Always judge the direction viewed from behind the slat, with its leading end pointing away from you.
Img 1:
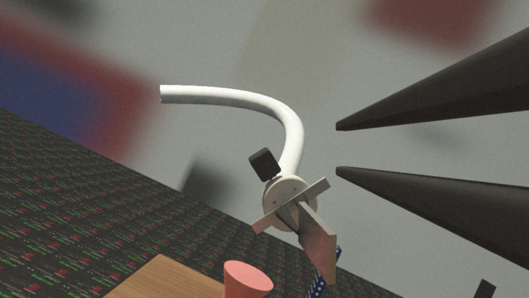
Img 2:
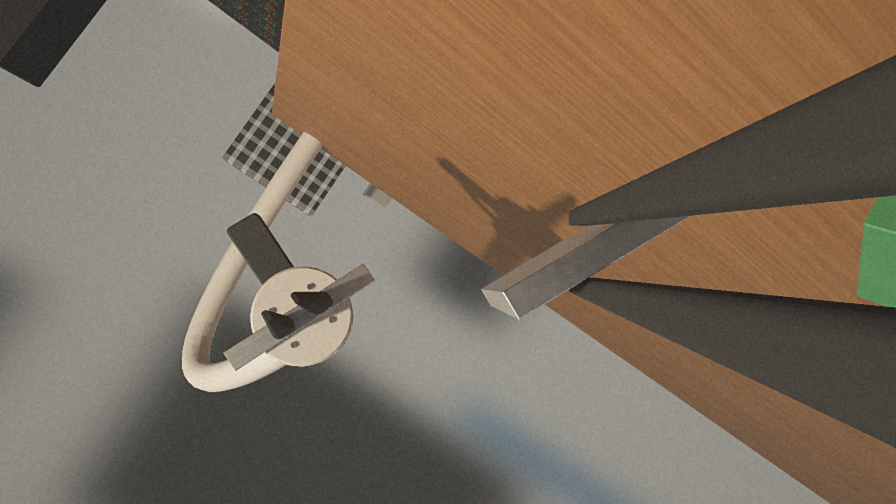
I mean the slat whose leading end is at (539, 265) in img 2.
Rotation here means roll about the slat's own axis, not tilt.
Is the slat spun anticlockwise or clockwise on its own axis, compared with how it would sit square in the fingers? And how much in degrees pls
anticlockwise, 31°
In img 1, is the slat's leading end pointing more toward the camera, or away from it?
toward
